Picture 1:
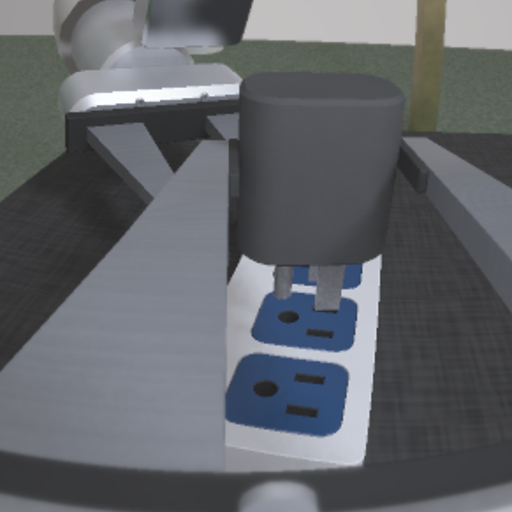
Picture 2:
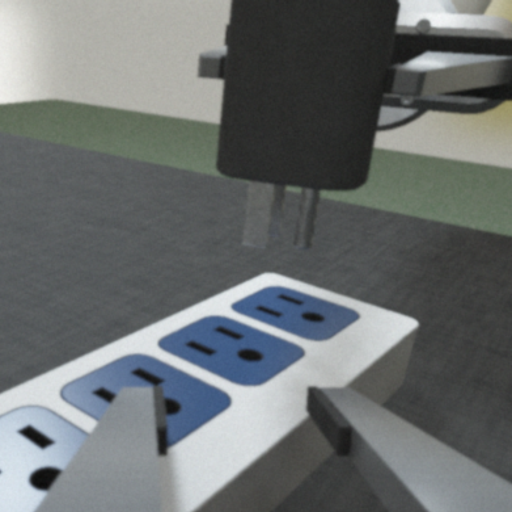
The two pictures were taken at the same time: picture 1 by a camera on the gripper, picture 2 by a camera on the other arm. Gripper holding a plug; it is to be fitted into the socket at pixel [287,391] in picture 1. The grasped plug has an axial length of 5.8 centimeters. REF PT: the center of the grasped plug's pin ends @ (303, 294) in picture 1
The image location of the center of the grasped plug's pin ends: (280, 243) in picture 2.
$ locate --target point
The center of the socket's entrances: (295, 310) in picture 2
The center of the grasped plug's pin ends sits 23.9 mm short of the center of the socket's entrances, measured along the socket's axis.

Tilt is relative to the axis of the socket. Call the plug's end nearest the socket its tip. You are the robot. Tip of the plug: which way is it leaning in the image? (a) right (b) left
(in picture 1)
b
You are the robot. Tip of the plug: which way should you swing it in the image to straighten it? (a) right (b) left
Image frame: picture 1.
a
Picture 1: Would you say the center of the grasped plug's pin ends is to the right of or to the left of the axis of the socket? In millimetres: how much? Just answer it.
2 mm right
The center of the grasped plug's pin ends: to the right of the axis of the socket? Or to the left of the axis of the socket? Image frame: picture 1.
right
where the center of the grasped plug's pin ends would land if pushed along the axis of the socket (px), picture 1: (298, 358)
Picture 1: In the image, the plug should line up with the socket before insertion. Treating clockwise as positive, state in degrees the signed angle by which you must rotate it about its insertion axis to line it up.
+15°
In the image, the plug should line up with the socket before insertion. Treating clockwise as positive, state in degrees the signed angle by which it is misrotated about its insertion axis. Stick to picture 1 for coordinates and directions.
-15°
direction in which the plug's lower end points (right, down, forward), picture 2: [-0.04, 0.92, 0.40]
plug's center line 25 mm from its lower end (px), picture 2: (293, 147)
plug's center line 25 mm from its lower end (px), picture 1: (312, 215)
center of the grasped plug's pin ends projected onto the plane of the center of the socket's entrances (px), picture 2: (267, 324)
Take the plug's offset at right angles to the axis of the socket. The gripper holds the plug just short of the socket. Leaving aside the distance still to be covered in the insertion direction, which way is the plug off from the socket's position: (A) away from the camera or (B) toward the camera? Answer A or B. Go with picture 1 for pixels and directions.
A
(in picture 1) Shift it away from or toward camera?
Toward
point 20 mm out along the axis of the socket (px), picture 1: (291, 338)
